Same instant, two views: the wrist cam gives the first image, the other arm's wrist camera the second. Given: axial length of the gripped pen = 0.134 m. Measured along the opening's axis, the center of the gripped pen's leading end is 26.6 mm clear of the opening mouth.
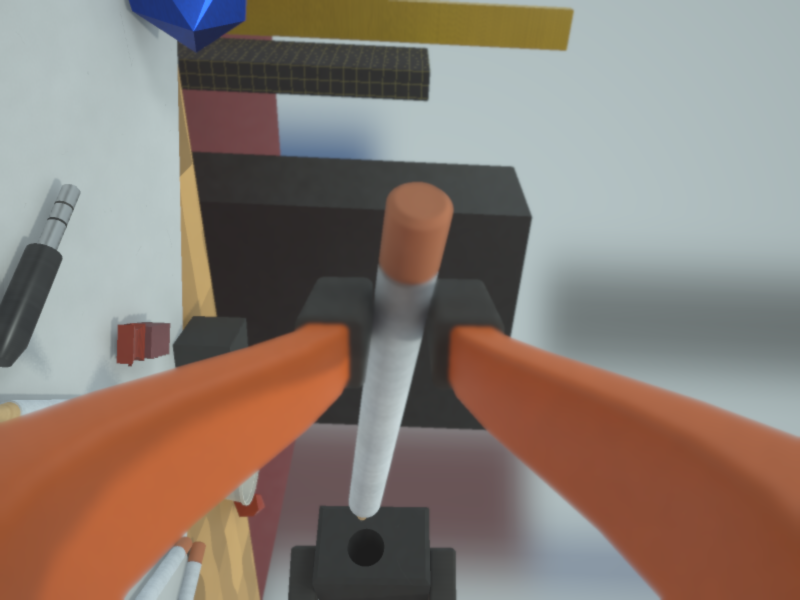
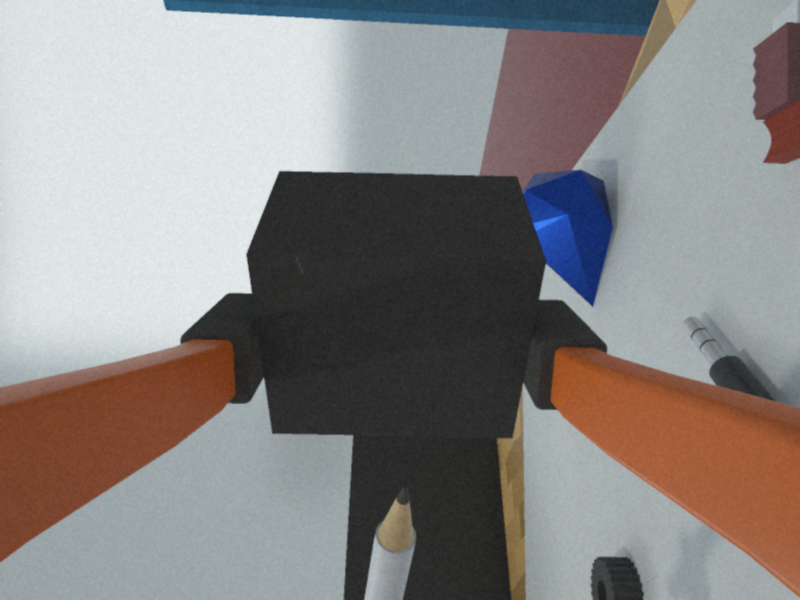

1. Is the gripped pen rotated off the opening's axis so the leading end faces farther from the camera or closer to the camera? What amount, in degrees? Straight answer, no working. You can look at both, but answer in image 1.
2.2° farther
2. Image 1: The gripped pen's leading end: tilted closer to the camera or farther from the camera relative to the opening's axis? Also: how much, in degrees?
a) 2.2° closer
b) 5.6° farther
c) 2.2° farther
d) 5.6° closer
c
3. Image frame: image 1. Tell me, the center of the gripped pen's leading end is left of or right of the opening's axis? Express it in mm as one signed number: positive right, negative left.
-0.5
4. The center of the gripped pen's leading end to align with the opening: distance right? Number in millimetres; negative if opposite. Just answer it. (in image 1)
0.5
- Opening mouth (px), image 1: (365, 547)
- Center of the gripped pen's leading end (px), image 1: (361, 520)
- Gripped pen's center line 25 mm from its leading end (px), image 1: (366, 491)
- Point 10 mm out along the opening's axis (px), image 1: (364, 537)
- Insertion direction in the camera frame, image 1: [-0.01, 0.61, 0.79]
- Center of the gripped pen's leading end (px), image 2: (405, 487)
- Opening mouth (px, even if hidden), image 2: (406, 394)
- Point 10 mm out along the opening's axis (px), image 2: (404, 432)
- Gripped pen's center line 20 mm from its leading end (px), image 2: (394, 545)
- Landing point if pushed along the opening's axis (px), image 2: (409, 393)
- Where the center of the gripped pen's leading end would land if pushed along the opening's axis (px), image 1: (364, 546)
